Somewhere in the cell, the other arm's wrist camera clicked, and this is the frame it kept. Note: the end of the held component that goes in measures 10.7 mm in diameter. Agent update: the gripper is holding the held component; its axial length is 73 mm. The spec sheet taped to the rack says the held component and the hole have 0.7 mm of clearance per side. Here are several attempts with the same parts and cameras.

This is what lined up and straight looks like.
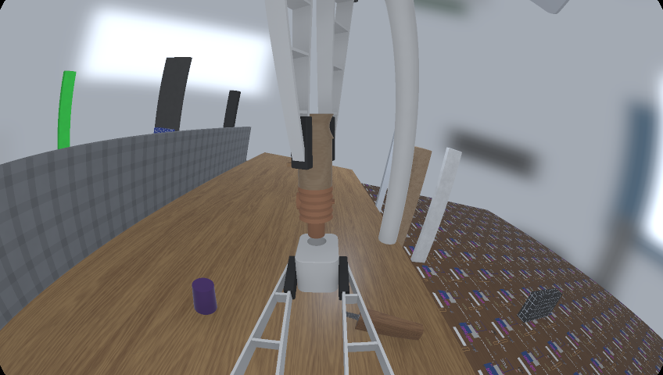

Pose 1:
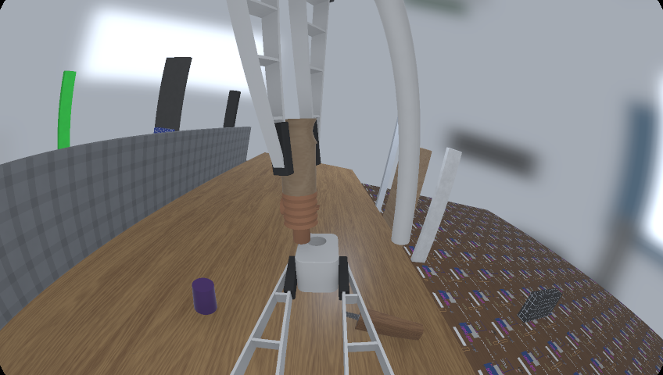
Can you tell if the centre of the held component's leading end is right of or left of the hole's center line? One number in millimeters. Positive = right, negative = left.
-9.3
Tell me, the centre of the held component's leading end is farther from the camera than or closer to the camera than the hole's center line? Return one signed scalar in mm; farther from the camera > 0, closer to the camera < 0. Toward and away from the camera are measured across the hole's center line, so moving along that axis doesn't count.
-2.2
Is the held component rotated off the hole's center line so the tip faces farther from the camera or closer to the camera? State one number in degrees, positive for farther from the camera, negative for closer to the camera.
0
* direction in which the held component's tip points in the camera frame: [0.00, 0.96, 0.29]

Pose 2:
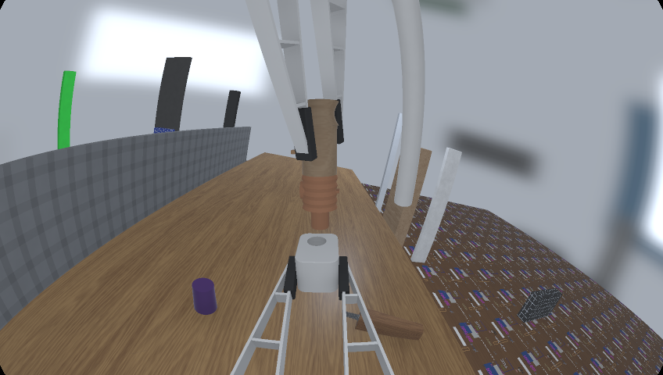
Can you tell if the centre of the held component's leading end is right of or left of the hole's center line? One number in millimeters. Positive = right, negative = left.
2.3
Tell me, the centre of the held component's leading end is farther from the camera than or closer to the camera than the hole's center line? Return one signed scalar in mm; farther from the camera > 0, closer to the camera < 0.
-3.1
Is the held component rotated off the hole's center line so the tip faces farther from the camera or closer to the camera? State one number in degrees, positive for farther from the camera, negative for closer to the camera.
-4
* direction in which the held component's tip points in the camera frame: [0.00, 0.97, 0.22]

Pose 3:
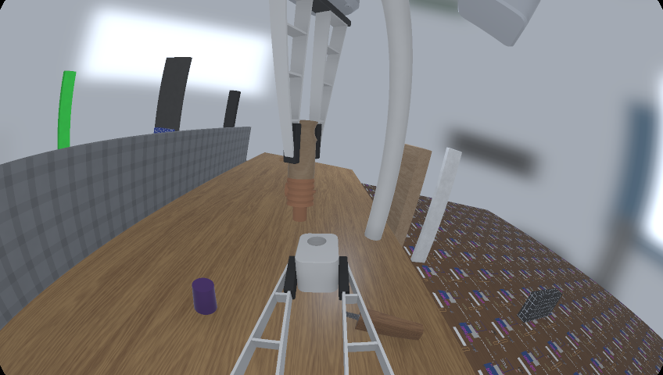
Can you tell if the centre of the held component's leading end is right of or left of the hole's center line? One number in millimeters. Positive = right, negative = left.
-11.1
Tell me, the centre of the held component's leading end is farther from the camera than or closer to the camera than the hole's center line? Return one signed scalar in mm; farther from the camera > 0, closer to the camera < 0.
32.4
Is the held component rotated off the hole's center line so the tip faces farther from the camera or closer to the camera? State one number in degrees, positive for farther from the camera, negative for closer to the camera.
-6
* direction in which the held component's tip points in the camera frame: [-0.06, 0.98, 0.18]

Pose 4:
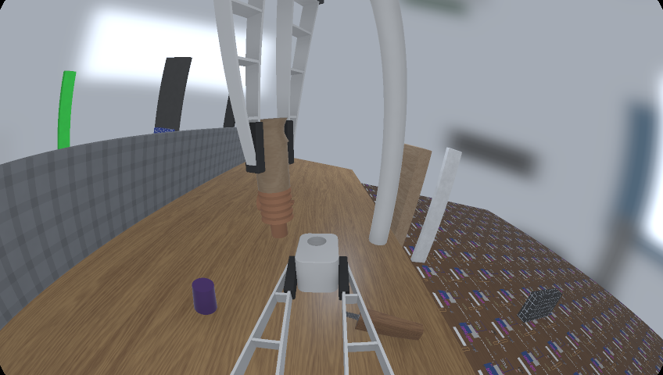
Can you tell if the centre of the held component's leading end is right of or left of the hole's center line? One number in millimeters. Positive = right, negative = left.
-23.5
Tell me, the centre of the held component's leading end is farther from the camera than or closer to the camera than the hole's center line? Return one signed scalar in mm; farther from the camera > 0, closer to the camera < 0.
6.6
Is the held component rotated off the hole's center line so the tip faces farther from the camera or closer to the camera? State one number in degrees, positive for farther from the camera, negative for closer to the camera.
2
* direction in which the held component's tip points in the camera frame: [0.02, 0.95, 0.32]

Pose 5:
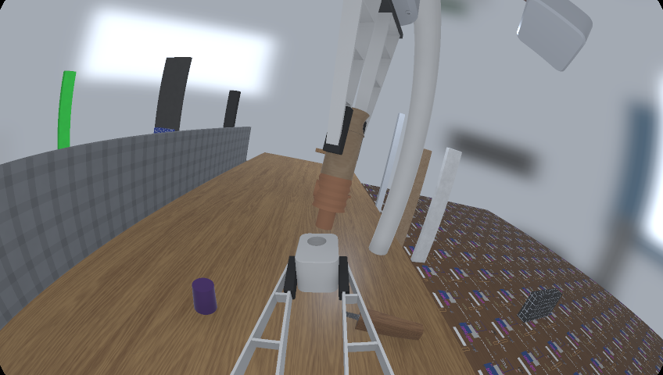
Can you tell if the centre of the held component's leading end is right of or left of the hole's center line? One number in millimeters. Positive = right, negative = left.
4.4
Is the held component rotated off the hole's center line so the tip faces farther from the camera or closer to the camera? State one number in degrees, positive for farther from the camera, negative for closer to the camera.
-11
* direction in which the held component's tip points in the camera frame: [-0.24, 0.97, 0.08]
